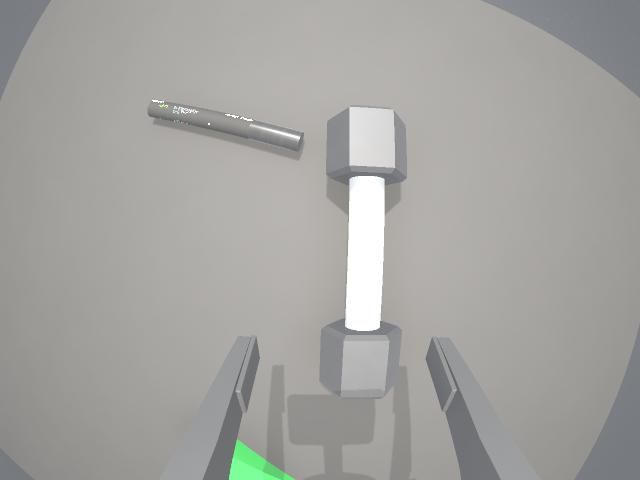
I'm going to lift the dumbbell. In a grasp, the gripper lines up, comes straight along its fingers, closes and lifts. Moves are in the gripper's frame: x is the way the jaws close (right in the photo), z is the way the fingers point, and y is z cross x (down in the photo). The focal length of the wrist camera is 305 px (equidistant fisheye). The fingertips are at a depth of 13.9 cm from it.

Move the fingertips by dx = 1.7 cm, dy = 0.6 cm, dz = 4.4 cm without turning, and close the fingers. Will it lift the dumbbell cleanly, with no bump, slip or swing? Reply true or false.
false
